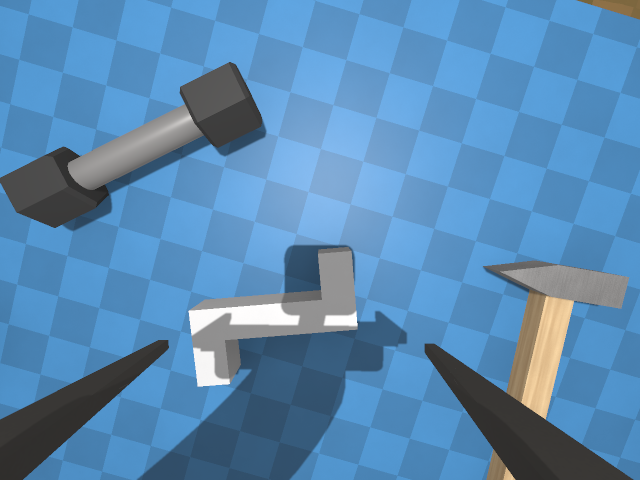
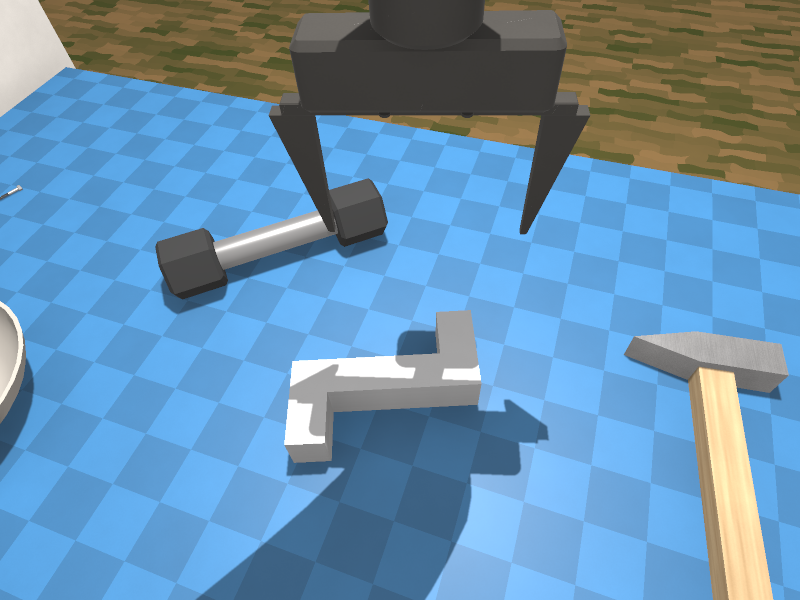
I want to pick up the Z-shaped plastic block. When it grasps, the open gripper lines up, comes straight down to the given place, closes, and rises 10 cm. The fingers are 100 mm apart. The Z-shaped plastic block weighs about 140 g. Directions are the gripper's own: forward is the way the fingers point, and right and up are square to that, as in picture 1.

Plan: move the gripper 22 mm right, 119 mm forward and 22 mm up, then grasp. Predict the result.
It's held firmly, and lifts cleanly.
